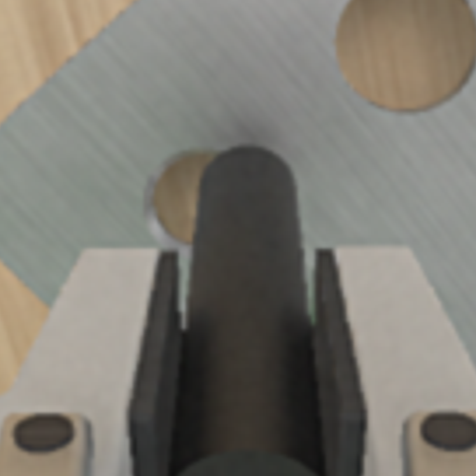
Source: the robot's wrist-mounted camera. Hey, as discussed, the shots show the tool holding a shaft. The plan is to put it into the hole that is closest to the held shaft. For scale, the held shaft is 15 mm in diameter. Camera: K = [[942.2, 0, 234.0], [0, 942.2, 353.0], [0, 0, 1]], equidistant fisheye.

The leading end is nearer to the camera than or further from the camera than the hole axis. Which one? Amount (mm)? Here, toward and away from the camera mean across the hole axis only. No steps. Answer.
5.5 mm nearer

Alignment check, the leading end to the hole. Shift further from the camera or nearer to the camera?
Further

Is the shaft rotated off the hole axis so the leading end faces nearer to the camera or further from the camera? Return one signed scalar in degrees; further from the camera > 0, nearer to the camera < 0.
-6

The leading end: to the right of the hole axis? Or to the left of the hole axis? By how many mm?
7.0 mm right

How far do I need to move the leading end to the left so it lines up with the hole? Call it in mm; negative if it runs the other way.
7.0
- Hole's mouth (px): [201, 205]
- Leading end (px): [247, 190]
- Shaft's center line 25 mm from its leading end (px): [247, 271]
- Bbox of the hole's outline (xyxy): [151, 157, 252, 251]
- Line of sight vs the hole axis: 20°
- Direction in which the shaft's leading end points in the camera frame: [0.01, -0.56, 0.83]
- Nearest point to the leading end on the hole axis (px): [199, 221]
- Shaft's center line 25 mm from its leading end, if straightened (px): [248, 254]
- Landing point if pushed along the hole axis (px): [247, 175]
